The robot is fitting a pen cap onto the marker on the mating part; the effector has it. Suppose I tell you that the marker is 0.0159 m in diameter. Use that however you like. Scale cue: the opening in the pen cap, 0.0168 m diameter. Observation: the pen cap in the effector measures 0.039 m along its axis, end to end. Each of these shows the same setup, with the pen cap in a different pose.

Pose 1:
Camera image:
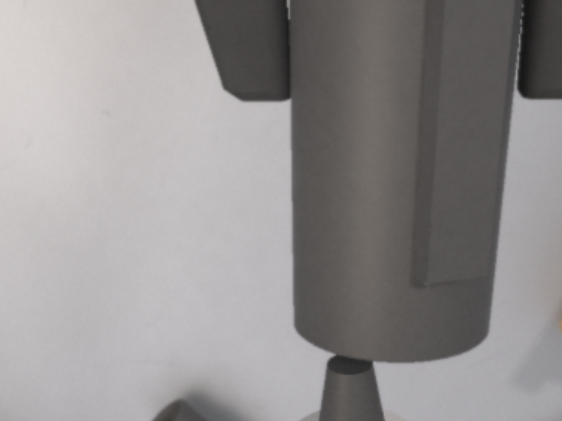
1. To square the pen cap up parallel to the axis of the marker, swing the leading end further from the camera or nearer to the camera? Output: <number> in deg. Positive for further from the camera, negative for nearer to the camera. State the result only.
+6

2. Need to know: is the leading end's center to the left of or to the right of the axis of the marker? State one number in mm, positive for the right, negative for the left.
+4.2

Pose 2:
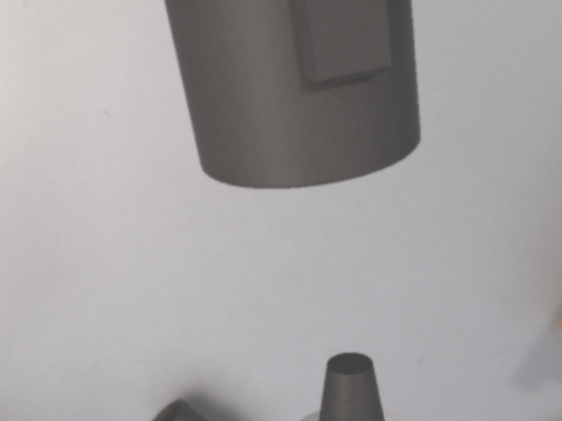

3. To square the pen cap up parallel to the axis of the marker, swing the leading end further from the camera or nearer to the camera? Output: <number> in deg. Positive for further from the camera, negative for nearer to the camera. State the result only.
-1

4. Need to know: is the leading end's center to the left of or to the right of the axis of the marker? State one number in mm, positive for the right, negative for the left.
-2.9

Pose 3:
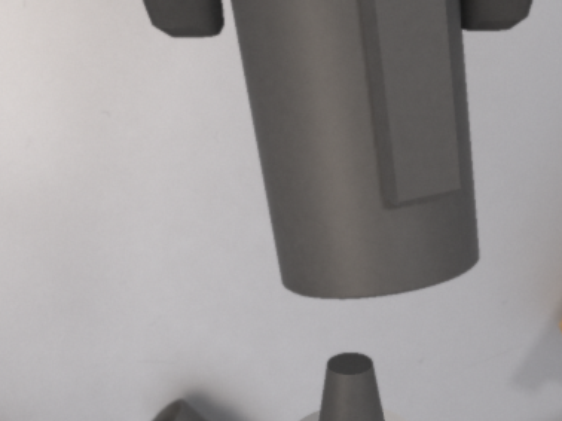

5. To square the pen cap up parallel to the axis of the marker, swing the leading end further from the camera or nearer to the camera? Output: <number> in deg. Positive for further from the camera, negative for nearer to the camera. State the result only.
+9

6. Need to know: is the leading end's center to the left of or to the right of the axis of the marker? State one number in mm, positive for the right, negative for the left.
+3.2

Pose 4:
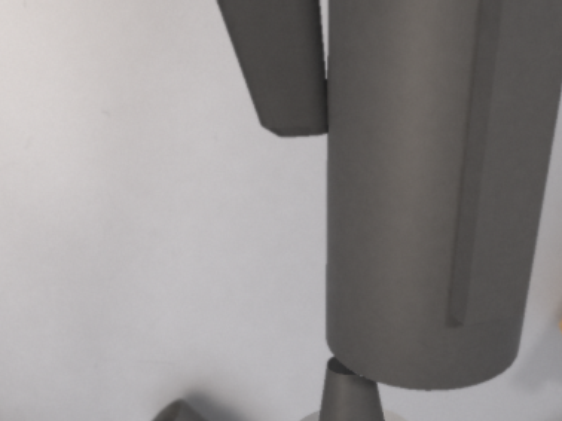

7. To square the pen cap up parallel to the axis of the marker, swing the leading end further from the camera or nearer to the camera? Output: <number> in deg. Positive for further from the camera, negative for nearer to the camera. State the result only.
-2

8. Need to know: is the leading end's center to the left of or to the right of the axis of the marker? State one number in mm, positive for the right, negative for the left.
+7.3
